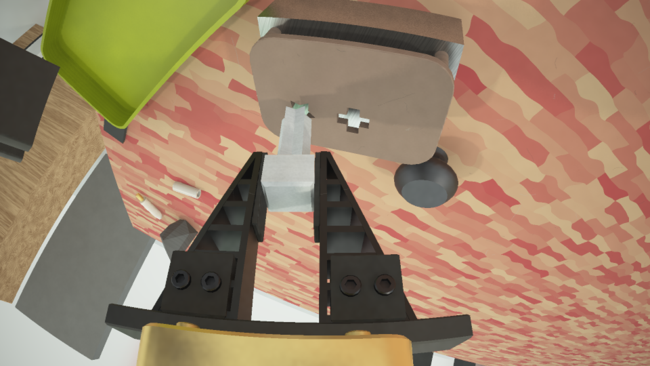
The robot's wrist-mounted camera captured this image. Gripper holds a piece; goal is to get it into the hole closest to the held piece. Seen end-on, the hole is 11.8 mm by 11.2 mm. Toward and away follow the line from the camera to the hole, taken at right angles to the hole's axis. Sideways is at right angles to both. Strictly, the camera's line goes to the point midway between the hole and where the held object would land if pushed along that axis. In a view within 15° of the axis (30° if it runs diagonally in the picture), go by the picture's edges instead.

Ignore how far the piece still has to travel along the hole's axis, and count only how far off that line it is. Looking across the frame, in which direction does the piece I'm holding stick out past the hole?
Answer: To the left.
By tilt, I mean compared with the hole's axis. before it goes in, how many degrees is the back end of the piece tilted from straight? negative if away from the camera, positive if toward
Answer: +9°
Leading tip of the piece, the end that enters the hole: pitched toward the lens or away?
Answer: Away
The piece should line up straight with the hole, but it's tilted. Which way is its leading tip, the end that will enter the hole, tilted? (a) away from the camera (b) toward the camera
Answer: a
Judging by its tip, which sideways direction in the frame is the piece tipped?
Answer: Left
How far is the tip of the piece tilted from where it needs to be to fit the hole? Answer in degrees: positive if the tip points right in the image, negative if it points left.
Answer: -14°
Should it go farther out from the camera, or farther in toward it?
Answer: Farther out from the camera, 1.7 mm.
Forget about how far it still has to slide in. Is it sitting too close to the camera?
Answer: Yes
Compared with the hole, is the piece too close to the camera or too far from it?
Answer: Too close
